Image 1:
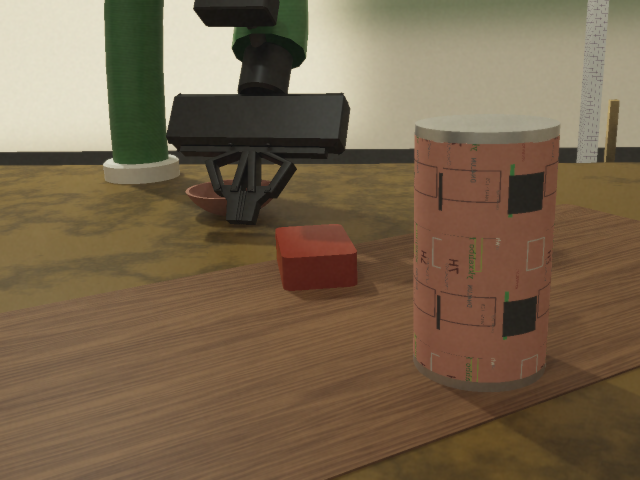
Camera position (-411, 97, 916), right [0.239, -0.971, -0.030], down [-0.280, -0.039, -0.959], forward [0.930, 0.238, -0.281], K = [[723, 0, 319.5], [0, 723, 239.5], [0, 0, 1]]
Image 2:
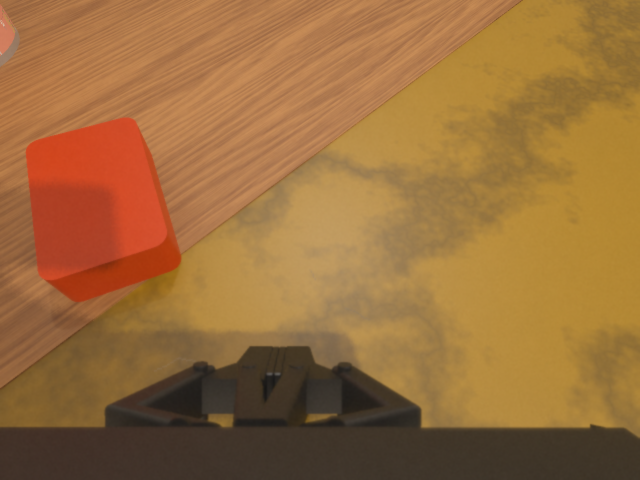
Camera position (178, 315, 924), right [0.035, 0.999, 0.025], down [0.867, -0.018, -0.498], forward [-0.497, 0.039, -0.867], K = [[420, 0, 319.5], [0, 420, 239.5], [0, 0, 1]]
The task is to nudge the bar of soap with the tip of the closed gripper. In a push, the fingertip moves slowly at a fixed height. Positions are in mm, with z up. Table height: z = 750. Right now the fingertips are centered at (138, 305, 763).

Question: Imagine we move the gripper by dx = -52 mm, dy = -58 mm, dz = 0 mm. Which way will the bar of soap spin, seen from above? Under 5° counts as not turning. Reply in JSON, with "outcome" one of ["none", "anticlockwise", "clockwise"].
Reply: {"outcome": "none"}
